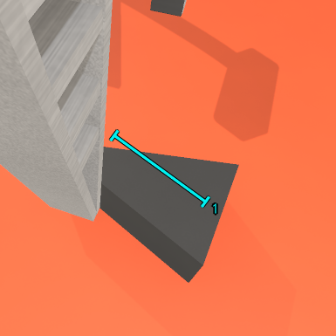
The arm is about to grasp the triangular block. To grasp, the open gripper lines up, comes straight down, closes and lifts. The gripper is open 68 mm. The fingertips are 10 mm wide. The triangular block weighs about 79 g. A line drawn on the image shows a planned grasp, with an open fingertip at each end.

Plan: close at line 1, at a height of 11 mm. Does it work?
No.
